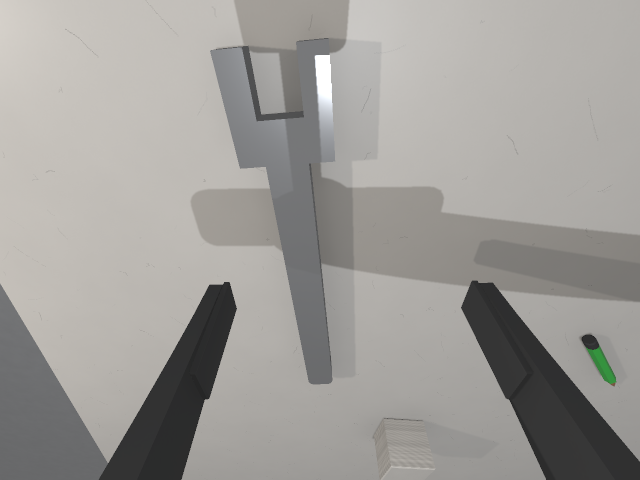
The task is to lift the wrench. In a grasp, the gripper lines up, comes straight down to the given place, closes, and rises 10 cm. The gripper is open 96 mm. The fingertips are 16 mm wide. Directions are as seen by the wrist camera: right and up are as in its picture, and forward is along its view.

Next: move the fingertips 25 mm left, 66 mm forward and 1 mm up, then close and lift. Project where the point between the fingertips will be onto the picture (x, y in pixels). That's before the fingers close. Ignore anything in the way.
[299, 273]

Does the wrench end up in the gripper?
No.
